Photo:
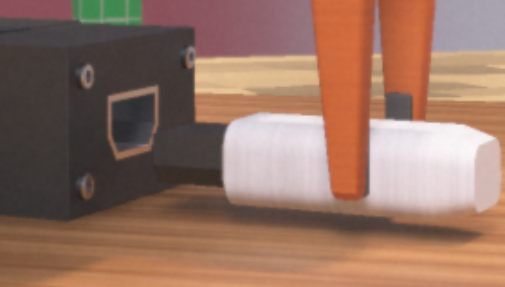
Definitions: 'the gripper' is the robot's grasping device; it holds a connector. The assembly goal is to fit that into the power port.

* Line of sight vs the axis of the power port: 67 degrees
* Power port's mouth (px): (133, 122)
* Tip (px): (173, 152)
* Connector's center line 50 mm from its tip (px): (454, 172)
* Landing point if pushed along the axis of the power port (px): (125, 149)

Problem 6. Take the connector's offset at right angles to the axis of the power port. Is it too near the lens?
Yes

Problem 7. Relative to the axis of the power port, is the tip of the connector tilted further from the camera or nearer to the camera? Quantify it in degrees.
0 degrees
